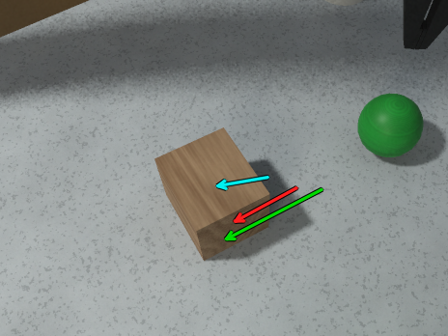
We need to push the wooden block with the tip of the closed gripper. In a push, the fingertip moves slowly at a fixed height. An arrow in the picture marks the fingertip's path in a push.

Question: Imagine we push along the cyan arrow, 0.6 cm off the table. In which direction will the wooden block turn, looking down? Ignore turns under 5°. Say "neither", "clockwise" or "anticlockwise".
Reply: anticlockwise
